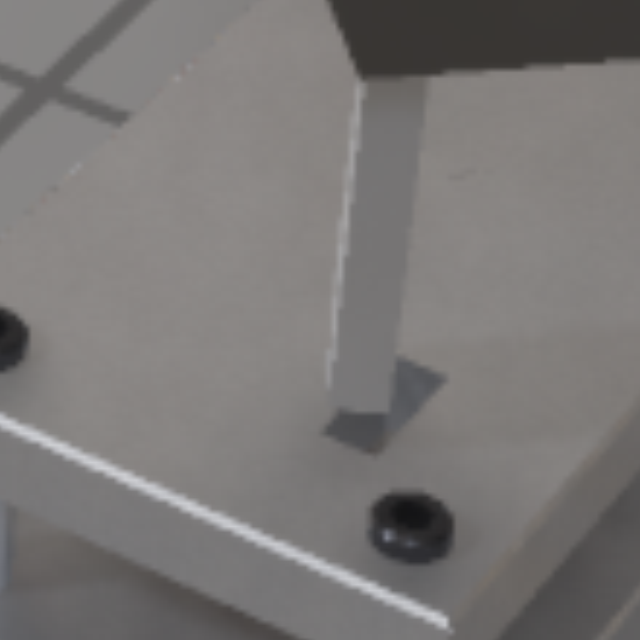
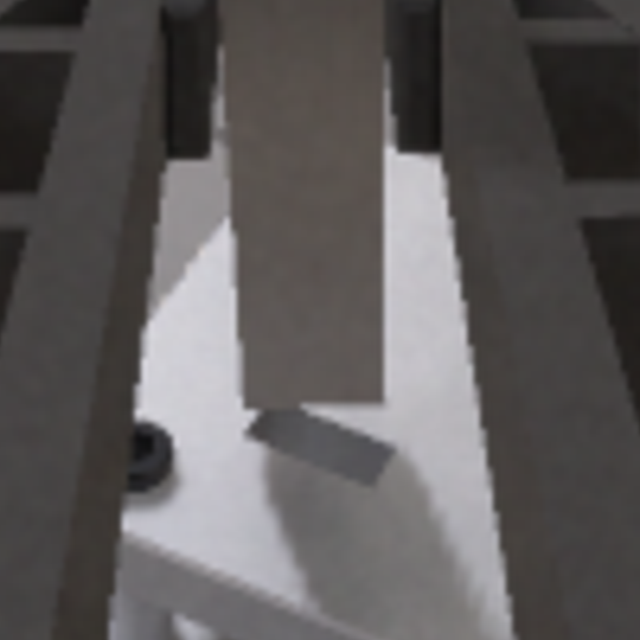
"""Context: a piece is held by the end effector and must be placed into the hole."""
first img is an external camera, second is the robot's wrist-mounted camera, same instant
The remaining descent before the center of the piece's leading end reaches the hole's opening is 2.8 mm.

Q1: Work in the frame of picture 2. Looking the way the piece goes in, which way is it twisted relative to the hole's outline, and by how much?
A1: Counterclockwise, 27°
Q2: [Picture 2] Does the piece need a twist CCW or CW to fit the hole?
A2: It needs a 27° twist CW.
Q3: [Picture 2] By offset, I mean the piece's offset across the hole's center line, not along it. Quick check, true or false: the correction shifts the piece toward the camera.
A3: True
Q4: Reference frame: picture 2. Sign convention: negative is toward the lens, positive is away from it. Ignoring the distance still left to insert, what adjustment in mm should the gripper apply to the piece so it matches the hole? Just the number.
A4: -2
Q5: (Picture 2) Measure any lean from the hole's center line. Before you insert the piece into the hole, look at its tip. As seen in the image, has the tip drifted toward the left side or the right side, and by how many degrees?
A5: The right side, 3 degrees
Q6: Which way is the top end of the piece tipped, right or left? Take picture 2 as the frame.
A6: It's tipped left.
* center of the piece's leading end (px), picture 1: x=359, y=368
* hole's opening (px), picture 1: x=384, y=404
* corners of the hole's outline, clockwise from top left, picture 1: x=393, y=353, x=449, y=377, x=375, y=457, x=319, y=432
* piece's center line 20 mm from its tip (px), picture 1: x=389, y=101
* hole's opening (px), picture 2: x=319, y=441
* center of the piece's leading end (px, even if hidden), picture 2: x=313, y=392
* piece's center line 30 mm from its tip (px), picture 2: x=302, y=52
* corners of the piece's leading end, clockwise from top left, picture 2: x=252, y=380, x=374, y=376, x=375, y=404, x=252, y=408
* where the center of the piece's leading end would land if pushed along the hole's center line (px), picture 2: x=312, y=420
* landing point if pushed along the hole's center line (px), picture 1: x=355, y=406
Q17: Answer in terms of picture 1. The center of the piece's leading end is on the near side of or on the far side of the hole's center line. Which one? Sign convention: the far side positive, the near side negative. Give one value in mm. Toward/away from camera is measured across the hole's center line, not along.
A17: -1
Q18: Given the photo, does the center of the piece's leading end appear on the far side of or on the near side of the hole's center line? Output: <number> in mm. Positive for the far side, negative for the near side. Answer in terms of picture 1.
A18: -1
